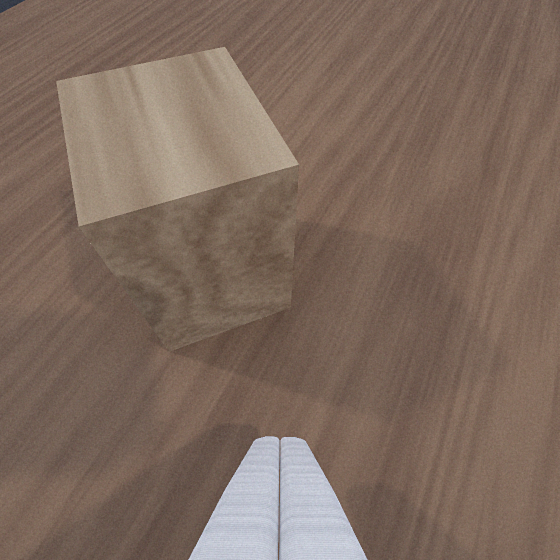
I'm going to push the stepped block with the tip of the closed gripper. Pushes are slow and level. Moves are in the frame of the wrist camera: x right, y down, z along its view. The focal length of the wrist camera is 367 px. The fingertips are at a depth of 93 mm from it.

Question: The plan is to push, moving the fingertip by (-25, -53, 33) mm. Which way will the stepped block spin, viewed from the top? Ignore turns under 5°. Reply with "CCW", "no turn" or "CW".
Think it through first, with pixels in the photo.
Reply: The push goes from (279, 444) to (205, 245).
In the photo, it goes mostly up.
The center of mass is at (188, 201). Projected to the push's height, it's at (191, 212).
The push's line passes through the center of mass.
Pushing up, through the center of mass, slides it with almost no turn.
Answer: no turn
